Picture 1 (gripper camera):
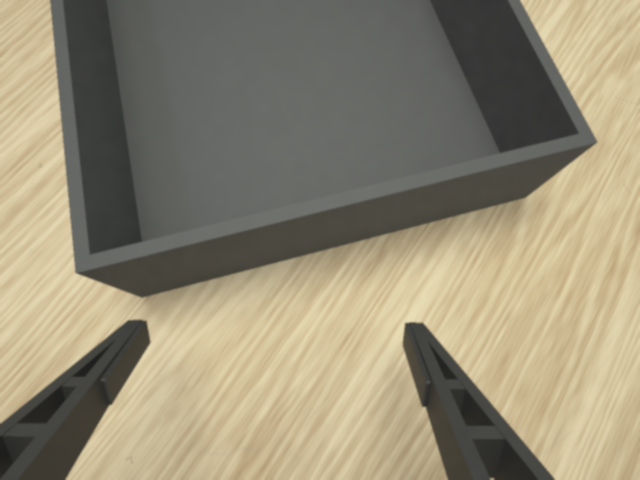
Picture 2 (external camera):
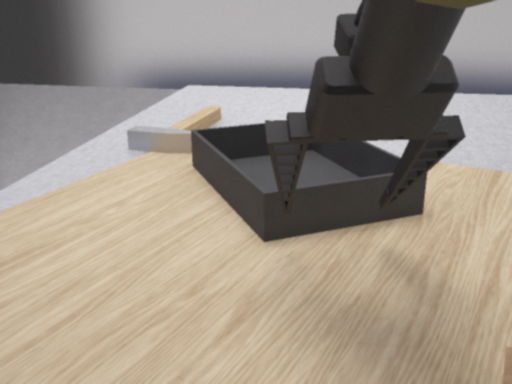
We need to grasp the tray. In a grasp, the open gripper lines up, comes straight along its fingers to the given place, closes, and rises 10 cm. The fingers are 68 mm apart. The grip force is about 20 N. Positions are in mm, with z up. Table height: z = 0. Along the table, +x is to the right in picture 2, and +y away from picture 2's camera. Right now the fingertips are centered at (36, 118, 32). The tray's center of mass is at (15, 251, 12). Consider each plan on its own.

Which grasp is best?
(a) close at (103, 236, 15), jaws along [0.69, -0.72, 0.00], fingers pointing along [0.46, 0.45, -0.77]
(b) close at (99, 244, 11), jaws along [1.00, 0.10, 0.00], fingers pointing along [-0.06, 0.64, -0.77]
(b)

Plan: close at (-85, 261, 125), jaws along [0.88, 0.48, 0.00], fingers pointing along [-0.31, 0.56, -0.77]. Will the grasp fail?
Yes

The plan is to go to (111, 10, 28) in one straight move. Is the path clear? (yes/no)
yes

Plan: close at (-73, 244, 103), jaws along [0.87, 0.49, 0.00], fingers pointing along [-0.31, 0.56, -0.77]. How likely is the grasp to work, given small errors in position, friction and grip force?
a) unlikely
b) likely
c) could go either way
a

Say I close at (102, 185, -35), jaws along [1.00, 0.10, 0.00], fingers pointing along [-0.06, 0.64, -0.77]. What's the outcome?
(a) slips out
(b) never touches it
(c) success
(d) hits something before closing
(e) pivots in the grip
d
